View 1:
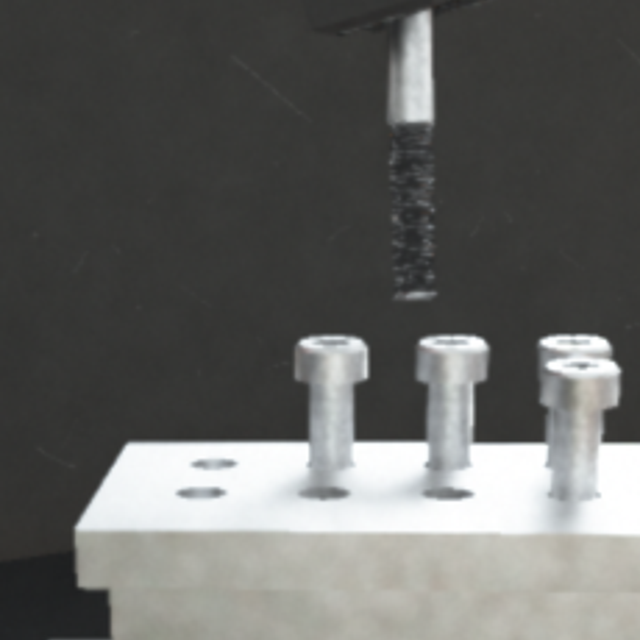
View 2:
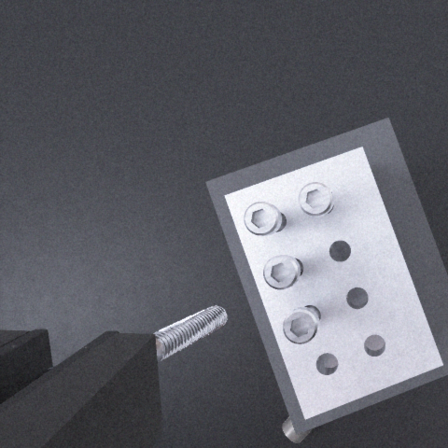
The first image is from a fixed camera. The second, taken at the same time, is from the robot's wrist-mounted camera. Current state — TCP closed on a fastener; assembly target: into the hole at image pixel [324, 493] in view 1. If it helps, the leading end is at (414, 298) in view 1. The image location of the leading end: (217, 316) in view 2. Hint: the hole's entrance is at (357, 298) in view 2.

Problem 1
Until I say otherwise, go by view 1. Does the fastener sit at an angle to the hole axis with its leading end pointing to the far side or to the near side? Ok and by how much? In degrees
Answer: near side, 14°
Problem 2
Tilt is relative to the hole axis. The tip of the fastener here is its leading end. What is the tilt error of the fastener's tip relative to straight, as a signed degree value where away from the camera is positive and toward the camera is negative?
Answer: -14°
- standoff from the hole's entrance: 18.3 mm
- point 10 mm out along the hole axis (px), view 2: (355, 303)
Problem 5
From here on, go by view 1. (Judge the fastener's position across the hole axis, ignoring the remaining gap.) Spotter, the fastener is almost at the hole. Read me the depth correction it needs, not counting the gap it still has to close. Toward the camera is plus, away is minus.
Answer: +33.1 mm
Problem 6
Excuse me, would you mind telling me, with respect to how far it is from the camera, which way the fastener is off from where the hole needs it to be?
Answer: Too far from the camera
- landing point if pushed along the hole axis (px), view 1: (412, 434)
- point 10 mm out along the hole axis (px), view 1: (324, 412)
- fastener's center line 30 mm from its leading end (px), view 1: (409, 62)
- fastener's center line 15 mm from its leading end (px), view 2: (176, 337)
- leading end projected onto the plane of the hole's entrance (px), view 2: (241, 305)
